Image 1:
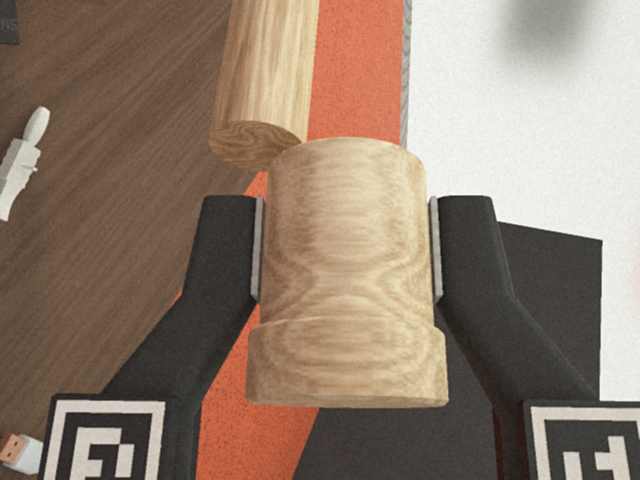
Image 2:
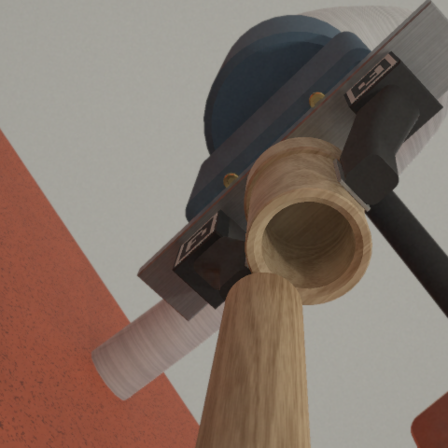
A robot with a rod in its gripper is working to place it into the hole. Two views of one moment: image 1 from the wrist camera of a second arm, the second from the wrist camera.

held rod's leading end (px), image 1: x=257, y=148
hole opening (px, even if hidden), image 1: x=346, y=174
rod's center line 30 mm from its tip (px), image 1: x=274, y=15
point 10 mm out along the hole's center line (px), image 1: x=346, y=124
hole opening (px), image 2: x=308, y=248
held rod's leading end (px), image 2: x=263, y=309
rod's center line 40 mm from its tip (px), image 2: x=256, y=408
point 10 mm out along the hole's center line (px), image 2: x=310, y=268
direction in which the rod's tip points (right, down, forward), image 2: [0.02, -0.25, 0.97]
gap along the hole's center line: 4 mm
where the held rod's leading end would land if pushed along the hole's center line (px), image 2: x=263, y=300
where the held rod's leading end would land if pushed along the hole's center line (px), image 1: x=256, y=169

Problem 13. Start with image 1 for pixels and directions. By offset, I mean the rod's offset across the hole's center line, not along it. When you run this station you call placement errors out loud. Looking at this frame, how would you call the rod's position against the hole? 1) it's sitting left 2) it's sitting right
1

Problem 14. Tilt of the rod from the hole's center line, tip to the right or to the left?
left

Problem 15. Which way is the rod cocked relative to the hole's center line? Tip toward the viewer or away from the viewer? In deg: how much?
toward, 3 degrees

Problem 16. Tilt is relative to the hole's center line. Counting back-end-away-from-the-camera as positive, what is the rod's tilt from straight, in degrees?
3 degrees

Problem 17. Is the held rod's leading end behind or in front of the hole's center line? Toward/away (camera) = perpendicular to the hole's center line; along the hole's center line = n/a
in front

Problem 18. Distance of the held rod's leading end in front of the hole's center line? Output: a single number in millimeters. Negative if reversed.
1
